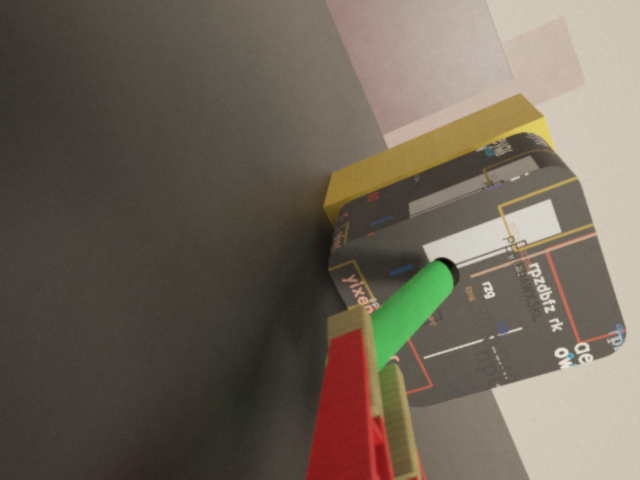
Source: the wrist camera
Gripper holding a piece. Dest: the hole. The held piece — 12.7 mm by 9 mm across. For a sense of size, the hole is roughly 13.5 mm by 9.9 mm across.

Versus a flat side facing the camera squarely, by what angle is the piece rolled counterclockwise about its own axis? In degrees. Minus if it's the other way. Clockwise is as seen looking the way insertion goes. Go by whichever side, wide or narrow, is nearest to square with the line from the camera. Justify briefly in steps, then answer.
Across its tip, its midline runs from (433, 260) to (445, 295)
Square to the camera, that would run from (425, 264) to (453, 291)
So it's rolled about 30° clockwise
Answer: -30

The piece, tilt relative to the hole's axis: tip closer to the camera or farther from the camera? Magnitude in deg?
farther, 13 deg

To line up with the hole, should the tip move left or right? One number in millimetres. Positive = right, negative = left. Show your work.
Tip at (439, 278), hole at (444, 273)
Gap along the axis ≈ 8.9 mm
Pushed straight in, it lands at (437, 265)
Its miss has a component of 5.7 px left
Scale that way ≈ 2.92 px/mm
Offset = 5.7 / 2.92 = 2.0 mm
Answer: 2.0

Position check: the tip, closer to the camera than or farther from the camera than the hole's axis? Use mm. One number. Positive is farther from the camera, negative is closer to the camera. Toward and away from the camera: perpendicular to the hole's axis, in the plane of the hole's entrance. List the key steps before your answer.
Tip at (439, 278), hole at (444, 273)
Gap along the axis ≈ 8.9 mm
Pushed straight in, it lands at (437, 265)
Its miss has a component of 9.1 px closer to the camera
Scale that way ≈ 2.49 px/mm
Offset = 9.1 / 2.49 = 3.7 mm
Answer: -3.7
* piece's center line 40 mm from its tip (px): (389, 328)
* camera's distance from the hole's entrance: 19.8 cm
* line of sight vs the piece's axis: 29 deg
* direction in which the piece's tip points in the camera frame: [0.52, -0.28, 0.81]
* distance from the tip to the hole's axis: 4.2 mm
